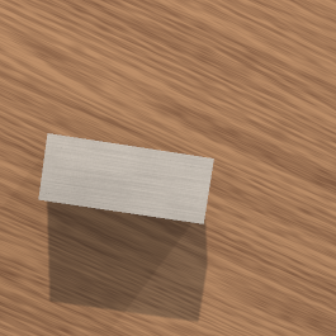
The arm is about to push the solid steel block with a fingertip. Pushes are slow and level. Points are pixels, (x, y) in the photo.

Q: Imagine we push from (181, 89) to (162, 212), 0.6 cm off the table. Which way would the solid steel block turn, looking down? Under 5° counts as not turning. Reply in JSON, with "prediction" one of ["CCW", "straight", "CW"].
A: {"prediction": "CW"}
